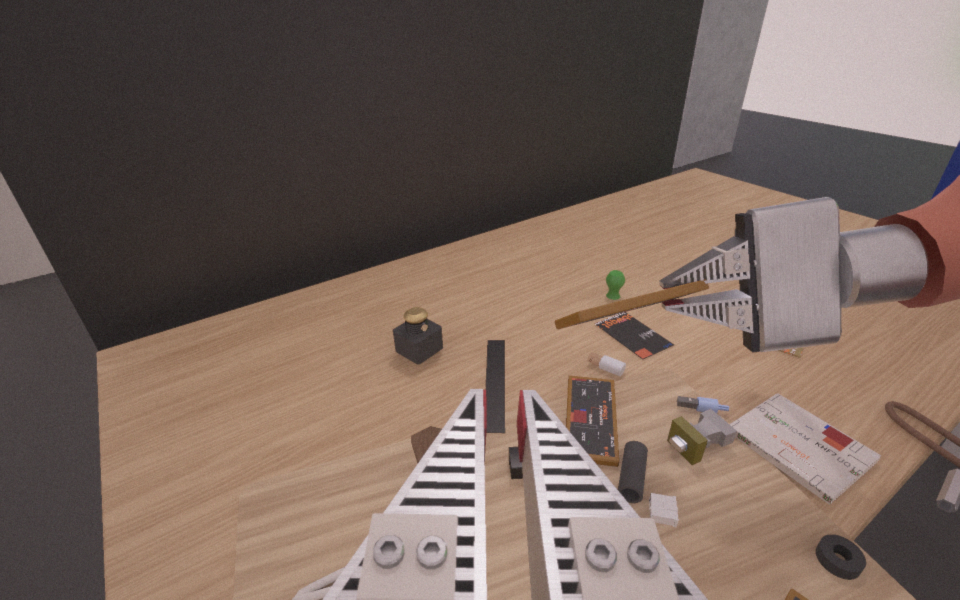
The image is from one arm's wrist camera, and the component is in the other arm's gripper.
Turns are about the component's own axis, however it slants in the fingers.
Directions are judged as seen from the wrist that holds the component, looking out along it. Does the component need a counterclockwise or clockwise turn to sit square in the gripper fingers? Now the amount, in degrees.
counterclockwise, 20°

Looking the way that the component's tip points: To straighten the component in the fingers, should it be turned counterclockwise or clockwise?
counterclockwise

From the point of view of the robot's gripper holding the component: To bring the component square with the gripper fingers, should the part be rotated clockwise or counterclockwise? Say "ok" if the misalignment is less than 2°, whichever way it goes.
counterclockwise
